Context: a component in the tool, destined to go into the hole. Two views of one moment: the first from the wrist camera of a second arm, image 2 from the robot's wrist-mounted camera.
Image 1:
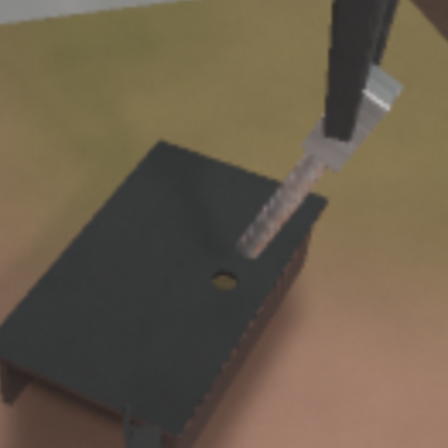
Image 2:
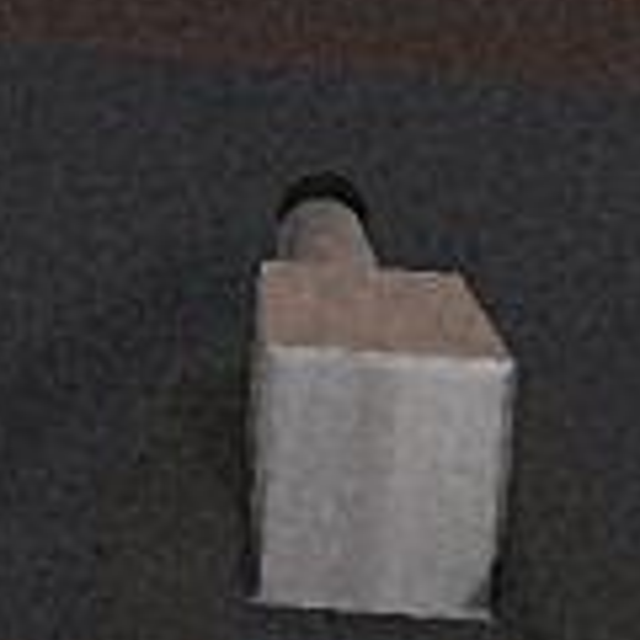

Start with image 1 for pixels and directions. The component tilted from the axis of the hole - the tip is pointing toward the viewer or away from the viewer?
Away

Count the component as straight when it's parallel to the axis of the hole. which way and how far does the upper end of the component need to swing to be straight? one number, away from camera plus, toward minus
+6°

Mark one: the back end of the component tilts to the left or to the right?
right

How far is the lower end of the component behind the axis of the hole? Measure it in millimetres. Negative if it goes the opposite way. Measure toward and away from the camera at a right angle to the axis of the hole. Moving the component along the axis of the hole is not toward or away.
-0.7

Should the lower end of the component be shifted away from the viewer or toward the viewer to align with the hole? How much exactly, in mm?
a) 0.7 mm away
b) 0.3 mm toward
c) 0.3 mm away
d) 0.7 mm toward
a

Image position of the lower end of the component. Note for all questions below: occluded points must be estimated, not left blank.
(247,249)

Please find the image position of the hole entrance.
(224,279)

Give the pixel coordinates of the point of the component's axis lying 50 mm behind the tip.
(350,117)

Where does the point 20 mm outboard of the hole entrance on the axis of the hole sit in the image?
(232,223)

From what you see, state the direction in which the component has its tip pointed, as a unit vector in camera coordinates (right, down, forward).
[-0.34, 0.46, 0.82]

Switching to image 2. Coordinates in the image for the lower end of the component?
(320,242)

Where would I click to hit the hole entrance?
(323,213)

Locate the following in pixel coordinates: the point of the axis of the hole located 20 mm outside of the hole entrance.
(329,359)

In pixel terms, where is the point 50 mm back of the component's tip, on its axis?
(365,418)

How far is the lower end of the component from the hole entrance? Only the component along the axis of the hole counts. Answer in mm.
12.8 mm

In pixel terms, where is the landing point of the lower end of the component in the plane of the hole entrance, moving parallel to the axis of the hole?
(317,158)

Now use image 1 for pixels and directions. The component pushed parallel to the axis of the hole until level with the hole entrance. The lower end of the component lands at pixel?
(241,284)
